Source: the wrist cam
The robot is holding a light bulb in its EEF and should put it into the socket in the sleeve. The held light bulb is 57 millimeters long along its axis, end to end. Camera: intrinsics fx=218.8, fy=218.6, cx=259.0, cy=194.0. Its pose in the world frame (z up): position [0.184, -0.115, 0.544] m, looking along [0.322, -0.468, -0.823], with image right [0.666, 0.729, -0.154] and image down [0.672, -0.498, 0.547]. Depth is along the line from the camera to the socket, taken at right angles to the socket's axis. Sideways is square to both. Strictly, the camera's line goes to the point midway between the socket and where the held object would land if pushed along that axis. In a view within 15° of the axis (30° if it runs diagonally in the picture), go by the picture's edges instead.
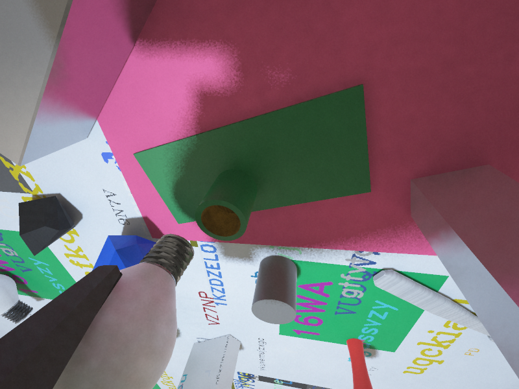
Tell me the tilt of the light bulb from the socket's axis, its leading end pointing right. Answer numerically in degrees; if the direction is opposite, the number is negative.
4
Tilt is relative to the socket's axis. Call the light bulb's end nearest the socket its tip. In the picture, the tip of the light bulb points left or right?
right
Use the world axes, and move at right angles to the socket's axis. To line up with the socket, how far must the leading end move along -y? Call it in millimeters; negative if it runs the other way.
-21.2
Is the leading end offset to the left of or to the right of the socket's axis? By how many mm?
11.1 mm left
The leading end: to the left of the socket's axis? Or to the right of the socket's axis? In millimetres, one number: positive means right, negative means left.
-11.1
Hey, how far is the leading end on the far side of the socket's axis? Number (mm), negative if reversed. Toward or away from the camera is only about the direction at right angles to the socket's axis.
18.6
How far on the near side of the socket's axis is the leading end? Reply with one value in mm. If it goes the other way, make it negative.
-18.6
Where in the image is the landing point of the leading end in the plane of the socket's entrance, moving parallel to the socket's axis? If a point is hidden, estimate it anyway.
(184, 235)
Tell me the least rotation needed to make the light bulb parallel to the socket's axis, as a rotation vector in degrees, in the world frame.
[1, 4, 0]
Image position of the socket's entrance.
(220, 221)
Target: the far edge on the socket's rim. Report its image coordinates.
(213, 233)
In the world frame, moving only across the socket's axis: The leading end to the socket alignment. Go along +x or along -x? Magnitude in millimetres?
4.4 mm +x
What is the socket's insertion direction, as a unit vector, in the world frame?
[0.00, 0.00, -1.00]
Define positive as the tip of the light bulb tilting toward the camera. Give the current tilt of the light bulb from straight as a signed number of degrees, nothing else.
-2
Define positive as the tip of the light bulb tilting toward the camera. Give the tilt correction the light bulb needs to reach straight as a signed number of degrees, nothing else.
2
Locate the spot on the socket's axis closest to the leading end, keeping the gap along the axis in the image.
(214, 233)
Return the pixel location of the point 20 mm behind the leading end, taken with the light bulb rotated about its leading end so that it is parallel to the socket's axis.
(152, 288)
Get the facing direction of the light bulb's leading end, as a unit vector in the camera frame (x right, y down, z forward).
[0.19, -0.50, 0.85]
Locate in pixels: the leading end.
(177, 247)
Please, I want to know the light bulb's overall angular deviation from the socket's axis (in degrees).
4
